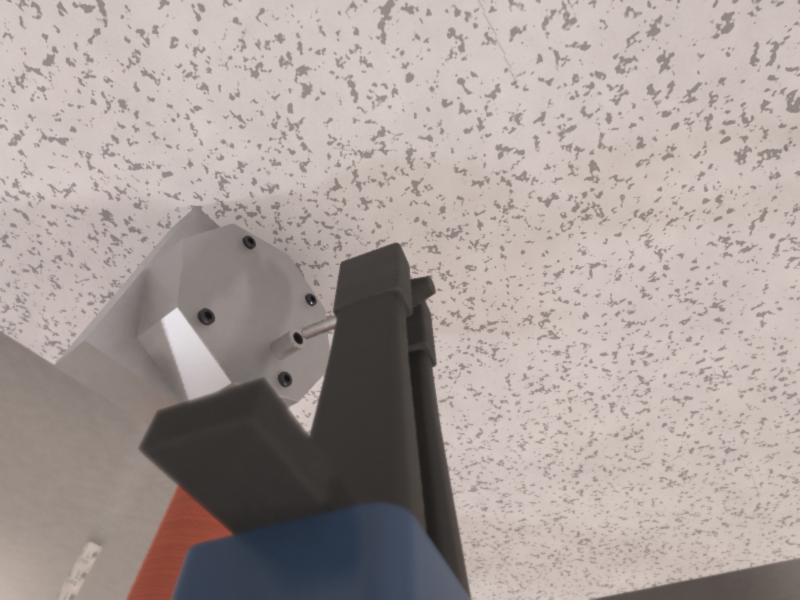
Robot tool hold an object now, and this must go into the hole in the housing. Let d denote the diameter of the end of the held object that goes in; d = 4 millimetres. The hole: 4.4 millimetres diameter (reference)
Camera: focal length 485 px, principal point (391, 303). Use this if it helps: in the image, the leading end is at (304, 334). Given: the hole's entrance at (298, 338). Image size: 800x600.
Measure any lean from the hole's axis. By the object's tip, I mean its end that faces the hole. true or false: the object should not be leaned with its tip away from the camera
false

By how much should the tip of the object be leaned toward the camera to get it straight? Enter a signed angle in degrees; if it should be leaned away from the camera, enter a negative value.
-5°

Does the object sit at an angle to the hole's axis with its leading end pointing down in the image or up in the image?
Up

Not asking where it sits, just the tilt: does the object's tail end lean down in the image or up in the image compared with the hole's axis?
Down

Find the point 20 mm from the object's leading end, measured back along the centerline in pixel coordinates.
(357, 313)

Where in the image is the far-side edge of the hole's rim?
(301, 336)

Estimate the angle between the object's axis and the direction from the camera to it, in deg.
59

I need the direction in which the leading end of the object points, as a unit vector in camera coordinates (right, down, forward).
[-0.88, 0.34, 0.34]

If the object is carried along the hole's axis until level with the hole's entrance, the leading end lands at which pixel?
(296, 338)

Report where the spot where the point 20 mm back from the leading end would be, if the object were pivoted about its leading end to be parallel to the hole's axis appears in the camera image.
(351, 305)
